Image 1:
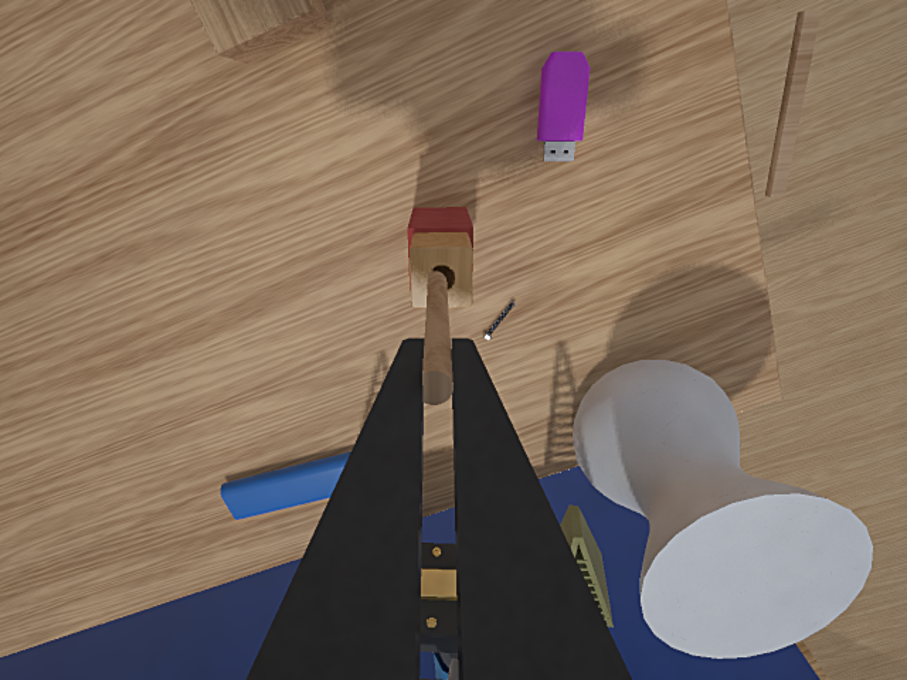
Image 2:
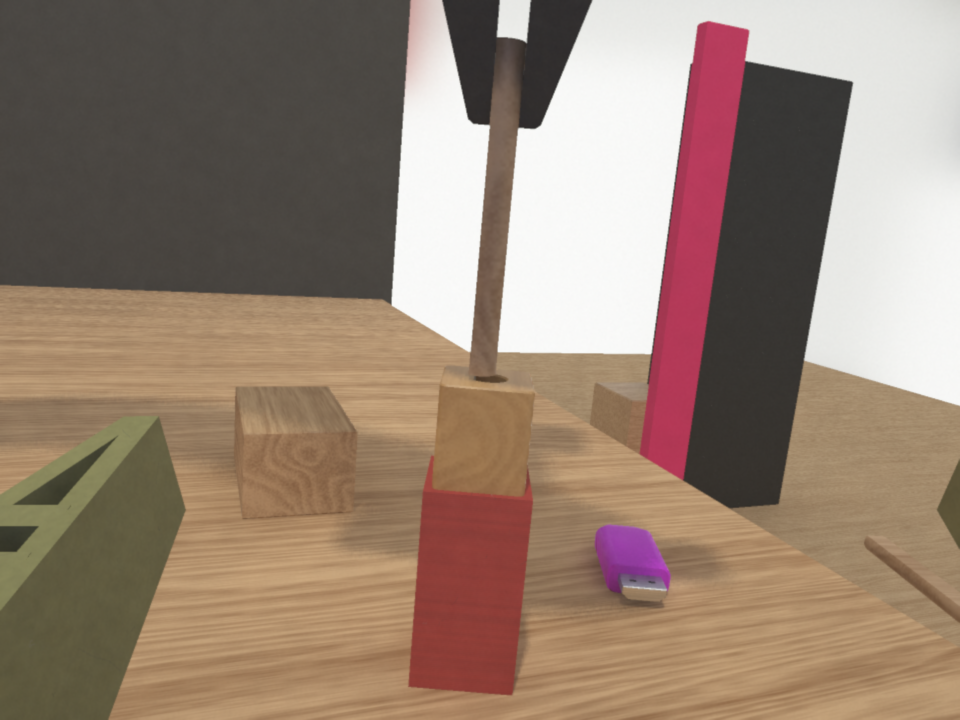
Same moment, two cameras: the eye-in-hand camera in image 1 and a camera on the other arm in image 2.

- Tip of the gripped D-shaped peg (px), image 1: [435, 282]
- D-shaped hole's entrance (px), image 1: [441, 278]
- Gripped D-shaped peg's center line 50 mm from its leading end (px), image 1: [434, 337]
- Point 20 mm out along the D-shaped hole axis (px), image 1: [442, 296]
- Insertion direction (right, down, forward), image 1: [-0.03, -0.40, 0.91]
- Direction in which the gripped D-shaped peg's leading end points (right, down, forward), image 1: [-0.03, -0.40, 0.91]
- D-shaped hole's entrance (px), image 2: [487, 377]
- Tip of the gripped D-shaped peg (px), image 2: [478, 372]
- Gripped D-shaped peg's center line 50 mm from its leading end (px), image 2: [496, 166]
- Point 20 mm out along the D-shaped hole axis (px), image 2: [494, 298]
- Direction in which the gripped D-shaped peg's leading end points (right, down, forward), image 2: [-0.09, 0.98, 0.20]
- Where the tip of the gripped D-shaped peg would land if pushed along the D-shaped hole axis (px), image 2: [478, 377]
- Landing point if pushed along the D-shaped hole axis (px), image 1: [435, 281]

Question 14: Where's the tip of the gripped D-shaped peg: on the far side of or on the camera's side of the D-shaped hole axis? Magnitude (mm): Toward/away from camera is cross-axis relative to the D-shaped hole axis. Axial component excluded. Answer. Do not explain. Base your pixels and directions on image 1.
Far side, 1 mm

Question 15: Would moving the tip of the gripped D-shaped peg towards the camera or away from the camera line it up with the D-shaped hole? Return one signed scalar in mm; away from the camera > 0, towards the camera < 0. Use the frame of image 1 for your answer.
-1

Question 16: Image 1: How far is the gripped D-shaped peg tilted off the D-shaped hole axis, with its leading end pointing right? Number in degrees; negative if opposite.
0

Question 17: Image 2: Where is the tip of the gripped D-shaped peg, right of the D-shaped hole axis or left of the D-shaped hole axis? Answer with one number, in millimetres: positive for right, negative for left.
-2
